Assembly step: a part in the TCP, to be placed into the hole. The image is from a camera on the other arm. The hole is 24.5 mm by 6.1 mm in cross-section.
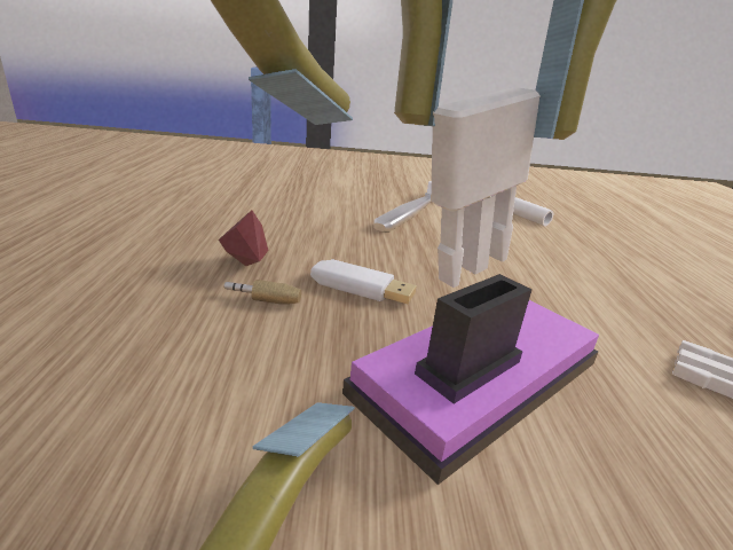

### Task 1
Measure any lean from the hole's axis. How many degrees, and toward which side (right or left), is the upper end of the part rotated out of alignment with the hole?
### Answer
6° to the left

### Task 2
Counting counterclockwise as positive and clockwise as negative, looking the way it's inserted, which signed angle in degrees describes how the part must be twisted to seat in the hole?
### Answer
3°

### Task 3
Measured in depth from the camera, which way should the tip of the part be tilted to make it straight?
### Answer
Toward the camera

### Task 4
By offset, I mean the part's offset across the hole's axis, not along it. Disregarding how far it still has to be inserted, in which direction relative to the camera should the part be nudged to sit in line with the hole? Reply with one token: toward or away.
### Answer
away

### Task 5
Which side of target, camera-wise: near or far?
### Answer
Near.

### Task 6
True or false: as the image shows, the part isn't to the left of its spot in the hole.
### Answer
False

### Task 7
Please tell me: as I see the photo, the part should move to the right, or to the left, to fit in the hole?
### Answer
To the right

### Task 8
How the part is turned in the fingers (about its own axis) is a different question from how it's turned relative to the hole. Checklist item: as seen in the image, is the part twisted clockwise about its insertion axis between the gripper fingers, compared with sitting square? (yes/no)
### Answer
No

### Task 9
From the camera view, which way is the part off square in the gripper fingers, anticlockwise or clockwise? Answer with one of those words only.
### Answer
anticlockwise
